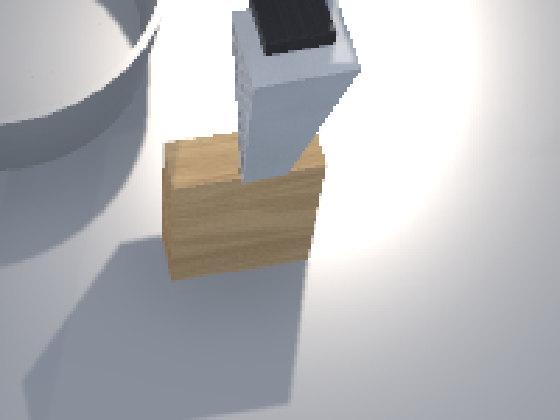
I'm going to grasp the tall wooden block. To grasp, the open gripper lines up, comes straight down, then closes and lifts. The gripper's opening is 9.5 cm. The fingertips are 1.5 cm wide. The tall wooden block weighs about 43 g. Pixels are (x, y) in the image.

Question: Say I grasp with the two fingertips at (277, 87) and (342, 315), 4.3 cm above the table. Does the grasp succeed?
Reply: Yes
